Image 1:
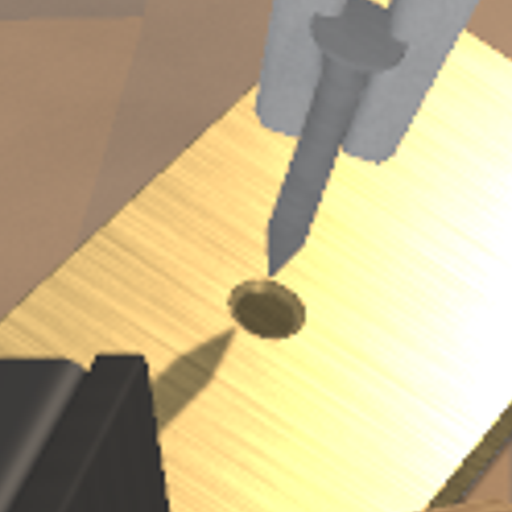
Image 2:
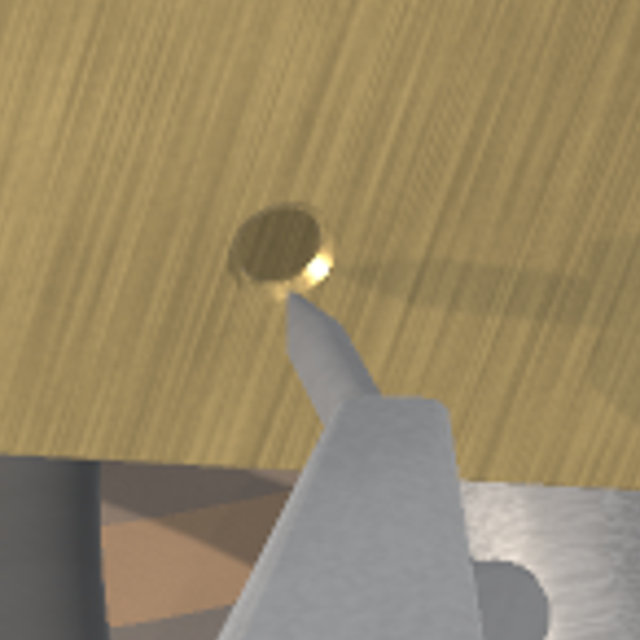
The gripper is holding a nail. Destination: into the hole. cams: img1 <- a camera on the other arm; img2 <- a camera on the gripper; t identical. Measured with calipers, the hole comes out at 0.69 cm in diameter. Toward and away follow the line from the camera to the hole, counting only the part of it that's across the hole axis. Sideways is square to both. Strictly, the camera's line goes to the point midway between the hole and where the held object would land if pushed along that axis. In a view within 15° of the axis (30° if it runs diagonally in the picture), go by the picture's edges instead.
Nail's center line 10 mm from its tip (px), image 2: (329, 366)
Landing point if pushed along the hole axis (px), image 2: (273, 262)
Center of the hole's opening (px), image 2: (283, 251)
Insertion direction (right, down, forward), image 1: [-0.40, 0.59, 0.70]
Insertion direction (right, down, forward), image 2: [-0.41, -0.36, 0.84]
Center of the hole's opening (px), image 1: (267, 309)
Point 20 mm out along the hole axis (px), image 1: (311, 193)
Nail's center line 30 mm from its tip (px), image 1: (338, 92)
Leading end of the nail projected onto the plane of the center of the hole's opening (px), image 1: (261, 301)
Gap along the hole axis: 4.8 mm
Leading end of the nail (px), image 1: (271, 274)
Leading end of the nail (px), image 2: (290, 294)
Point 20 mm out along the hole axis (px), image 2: (360, 393)
